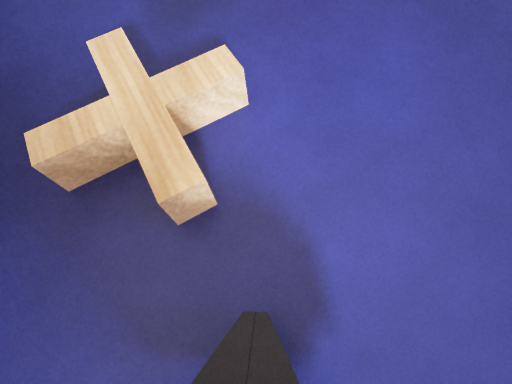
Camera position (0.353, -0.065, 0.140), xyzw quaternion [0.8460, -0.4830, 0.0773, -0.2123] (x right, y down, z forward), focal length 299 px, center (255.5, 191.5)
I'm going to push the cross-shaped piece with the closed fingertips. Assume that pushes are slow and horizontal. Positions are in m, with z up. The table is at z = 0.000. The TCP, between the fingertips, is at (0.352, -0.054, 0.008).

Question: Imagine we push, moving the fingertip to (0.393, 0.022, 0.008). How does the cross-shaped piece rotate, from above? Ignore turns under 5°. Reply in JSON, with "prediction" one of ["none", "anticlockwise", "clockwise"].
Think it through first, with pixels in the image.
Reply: The push goes from (256, 322) to (174, 169).
In the image, it goes mostly up.
The center of mass is at (147, 117). Projected to the push's height, it's at (151, 124).
The push's line passes through the center of mass.
Pushing up, through the center of mass, slides it with almost no turn.
Answer: {"prediction": "none"}

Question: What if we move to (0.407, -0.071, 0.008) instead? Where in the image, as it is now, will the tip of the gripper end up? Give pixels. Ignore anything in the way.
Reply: (351, 230)
